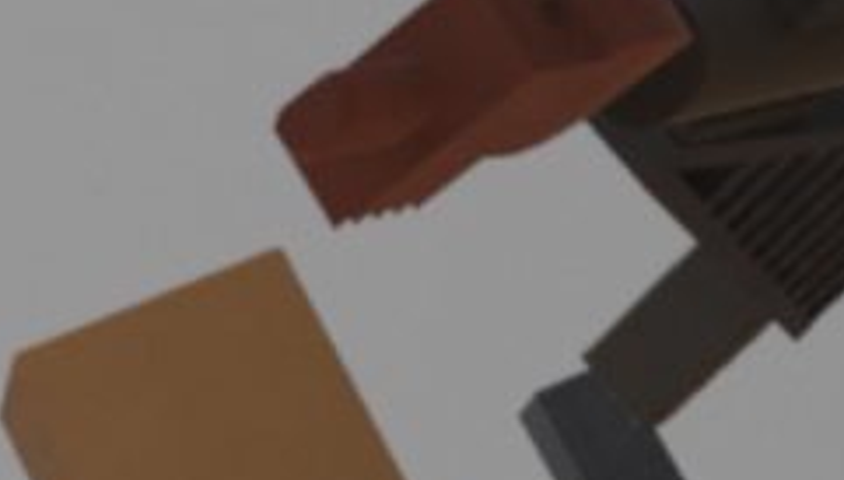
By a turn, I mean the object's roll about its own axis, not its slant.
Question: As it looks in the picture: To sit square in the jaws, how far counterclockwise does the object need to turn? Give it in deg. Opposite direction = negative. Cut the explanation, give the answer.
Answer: 9
